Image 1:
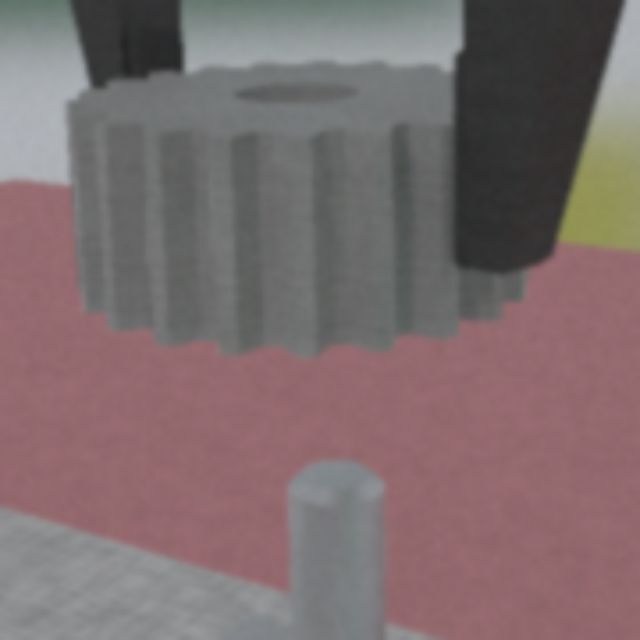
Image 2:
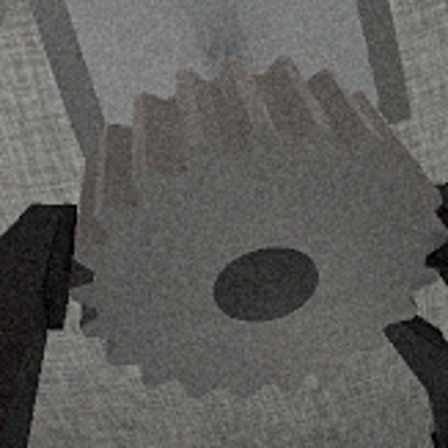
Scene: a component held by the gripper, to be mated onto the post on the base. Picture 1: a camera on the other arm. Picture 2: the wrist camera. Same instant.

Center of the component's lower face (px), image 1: (301, 279)
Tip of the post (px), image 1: (336, 473)
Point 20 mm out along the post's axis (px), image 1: (333, 298)
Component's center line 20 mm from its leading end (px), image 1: (297, 98)
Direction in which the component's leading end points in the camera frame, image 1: [0.03, 0.97, 0.24]
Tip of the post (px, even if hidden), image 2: (253, 134)
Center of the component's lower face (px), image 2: (242, 198)
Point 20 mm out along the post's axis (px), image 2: (272, 192)
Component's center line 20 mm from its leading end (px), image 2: (265, 283)
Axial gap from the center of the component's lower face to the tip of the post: 21.2 mm
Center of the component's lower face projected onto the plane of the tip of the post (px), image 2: (226, 136)
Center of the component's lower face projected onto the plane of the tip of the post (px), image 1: (305, 461)

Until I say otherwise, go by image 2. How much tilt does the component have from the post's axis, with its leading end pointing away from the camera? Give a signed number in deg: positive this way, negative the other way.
-2

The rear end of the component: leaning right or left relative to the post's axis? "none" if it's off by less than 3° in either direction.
none

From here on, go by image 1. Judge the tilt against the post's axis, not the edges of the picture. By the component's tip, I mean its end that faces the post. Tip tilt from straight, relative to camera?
2° away from the camera.

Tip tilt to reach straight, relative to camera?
2° toward the camera.

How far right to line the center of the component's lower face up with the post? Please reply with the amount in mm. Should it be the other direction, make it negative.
3.4

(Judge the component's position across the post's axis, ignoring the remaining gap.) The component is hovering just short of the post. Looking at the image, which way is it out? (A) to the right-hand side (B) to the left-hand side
B
